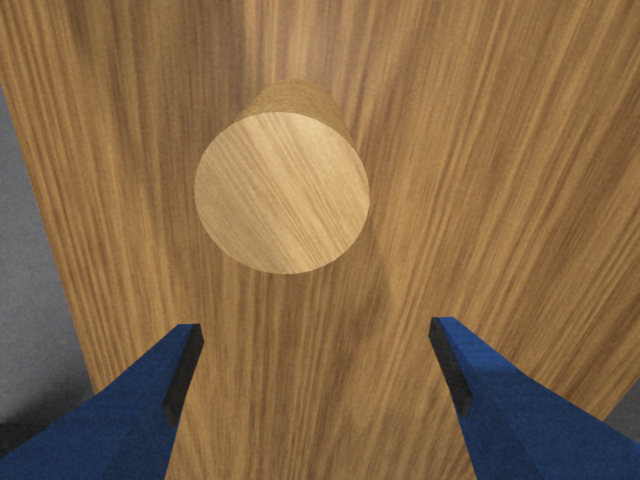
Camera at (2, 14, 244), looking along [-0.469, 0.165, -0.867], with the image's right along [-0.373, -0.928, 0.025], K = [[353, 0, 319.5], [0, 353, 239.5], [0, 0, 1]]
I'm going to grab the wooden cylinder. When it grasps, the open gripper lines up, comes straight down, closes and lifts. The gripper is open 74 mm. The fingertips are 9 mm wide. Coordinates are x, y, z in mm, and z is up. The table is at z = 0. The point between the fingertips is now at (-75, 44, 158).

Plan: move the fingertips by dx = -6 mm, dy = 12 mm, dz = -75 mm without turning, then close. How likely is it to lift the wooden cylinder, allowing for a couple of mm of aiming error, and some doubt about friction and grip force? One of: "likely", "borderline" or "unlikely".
unlikely

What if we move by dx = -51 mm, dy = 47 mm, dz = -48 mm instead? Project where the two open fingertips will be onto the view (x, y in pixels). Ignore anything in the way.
(200, 358) and (339, 354)

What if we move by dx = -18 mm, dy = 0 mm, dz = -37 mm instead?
(246, 300) and (414, 295)

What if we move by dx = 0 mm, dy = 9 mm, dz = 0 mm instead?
(177, 340) and (401, 334)
